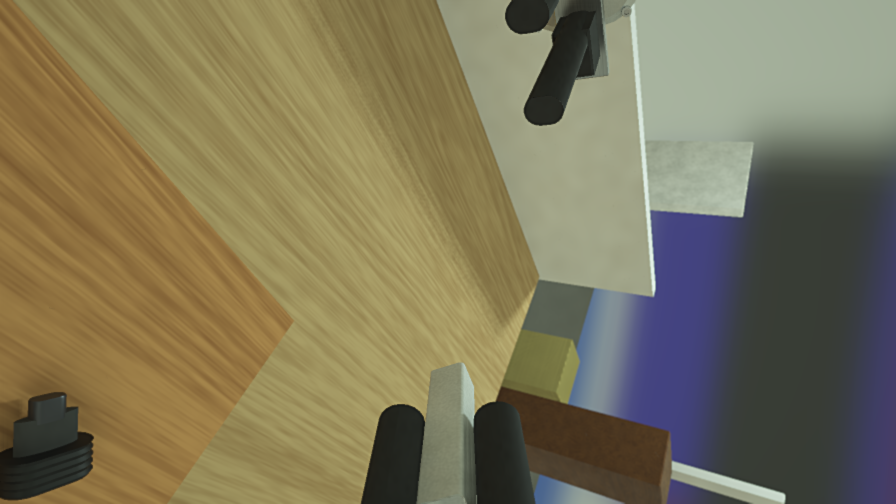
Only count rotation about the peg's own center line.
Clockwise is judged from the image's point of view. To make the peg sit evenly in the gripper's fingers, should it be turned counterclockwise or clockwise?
clockwise
